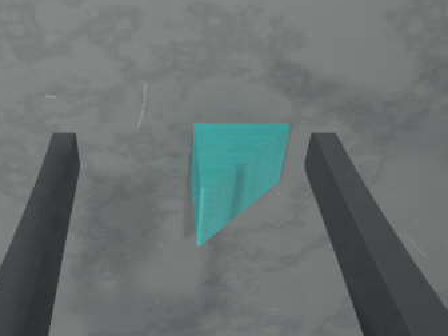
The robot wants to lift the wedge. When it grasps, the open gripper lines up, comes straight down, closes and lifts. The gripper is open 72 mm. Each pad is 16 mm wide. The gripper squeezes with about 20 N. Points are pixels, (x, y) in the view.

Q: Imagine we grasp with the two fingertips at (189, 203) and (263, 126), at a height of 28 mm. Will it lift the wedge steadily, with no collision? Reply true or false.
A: false
